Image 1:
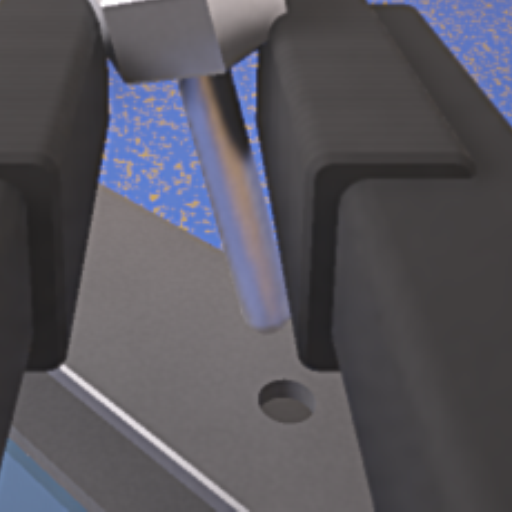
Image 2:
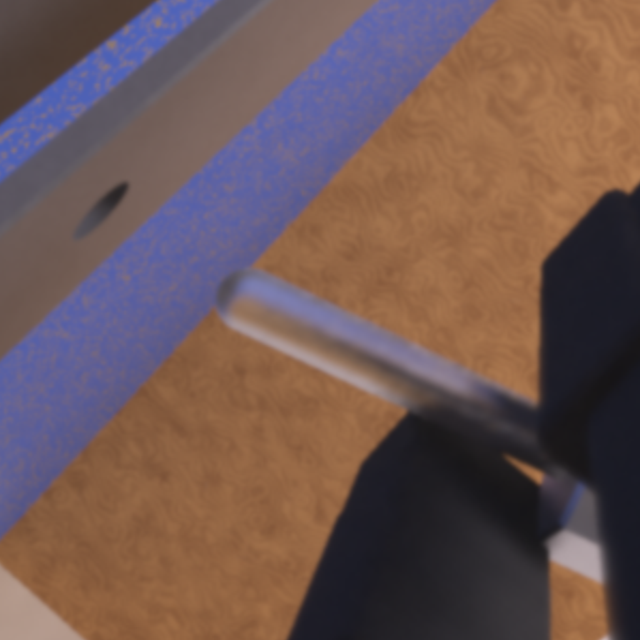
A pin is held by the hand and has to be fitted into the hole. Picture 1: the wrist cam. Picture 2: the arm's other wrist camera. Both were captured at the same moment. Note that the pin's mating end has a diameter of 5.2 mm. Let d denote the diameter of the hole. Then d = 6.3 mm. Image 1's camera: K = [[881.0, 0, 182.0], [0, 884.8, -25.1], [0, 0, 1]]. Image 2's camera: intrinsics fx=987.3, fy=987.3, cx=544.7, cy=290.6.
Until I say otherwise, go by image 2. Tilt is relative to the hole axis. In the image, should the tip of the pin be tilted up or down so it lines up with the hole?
up
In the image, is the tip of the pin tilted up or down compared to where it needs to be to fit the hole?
down
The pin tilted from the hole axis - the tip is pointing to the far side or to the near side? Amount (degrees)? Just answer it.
5° to the far side
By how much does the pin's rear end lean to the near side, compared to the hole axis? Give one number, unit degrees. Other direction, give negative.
5
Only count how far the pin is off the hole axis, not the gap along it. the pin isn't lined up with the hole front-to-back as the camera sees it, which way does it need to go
back, away from the camera
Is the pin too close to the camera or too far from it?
Too close
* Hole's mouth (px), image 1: (286, 400)
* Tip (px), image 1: (271, 327)
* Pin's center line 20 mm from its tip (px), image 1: (225, 156)
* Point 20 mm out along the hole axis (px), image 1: (293, 241)
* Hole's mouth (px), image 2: (101, 211)
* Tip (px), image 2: (219, 286)
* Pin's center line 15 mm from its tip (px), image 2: (388, 365)
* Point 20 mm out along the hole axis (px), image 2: (296, 365)
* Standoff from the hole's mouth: 11.2 mm
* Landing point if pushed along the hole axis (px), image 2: (105, 195)
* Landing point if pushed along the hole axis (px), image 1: (268, 415)
